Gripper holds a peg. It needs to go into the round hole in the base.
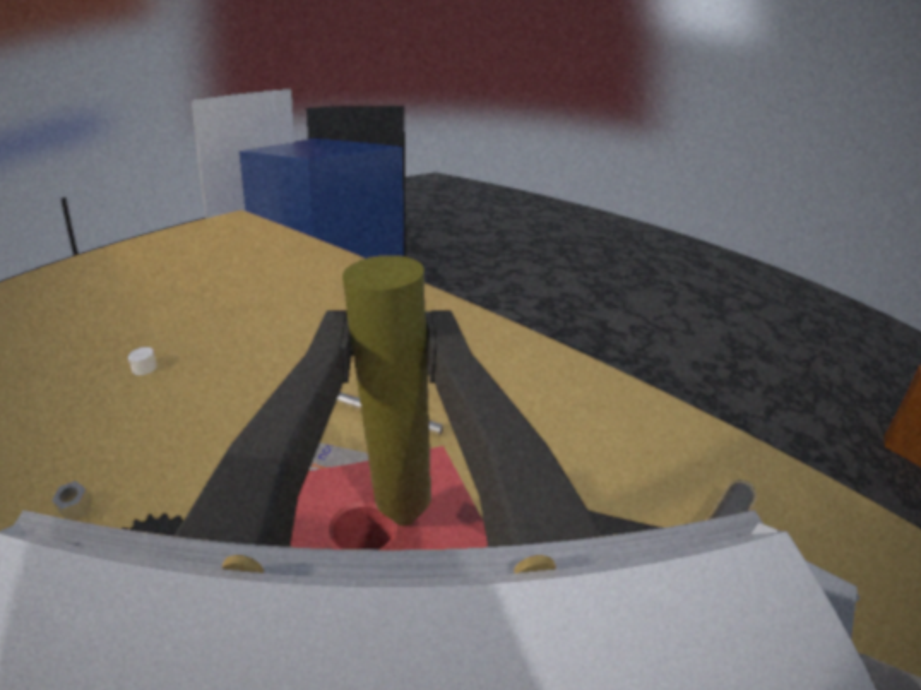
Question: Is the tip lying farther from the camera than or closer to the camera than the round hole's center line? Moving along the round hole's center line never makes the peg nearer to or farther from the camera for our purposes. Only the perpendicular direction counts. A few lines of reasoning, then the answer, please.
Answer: Tip at (404, 516), round hole at (363, 526)
Gap along the axis ≈ 1.4 mm
Pushed straight in, it lands at (404, 519)
Its miss has a component of 6.0 px farther from the camera
Scale that way ≈ 2.12 px/mm
Offset = 6.0 / 2.12 = 2.8 mm
Final answer: Farther
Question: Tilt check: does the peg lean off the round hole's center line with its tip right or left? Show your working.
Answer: Tip at (404, 516)
50 mm back along its center line: (395, 414)
If it were straight, that would be at (405, 408)
The difference has a component of 10.0 px left
At about 3.42 px/mm, that's 10.0 / 3.42 = 2.9 mm
Its top leans asin(2.9 / 50) = 3° that way, so its tip points right
Final answer: Right
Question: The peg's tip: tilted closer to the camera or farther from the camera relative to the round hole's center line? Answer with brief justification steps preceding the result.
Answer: If it were straight, the peg would be seen about 39° from end-on
It's seen about 36° from end-on
Its top leans 39 - 36 = 3° closer to the camera, so its tip points farther from the camera
Final answer: Farther
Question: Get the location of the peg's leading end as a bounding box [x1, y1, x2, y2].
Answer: [393, 507, 416, 526]
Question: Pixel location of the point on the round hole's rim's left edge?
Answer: (332, 527)
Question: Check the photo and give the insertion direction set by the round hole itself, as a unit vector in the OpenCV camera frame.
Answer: [0.02, 0.87, 0.50]
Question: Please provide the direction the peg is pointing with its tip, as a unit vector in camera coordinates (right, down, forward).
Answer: [0.07, 0.84, 0.54]
